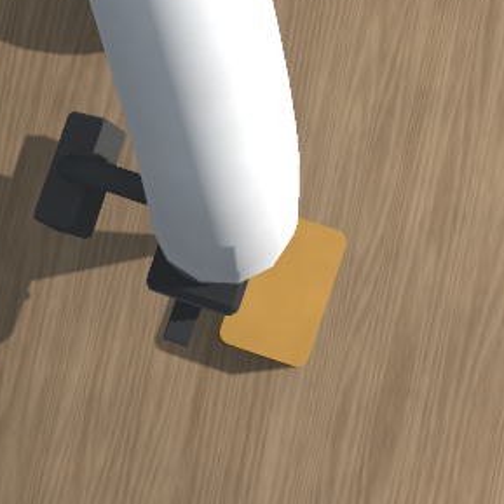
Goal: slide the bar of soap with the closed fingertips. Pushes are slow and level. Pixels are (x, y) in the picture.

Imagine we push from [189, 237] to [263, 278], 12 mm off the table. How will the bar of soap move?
It slides along with almost no turn.
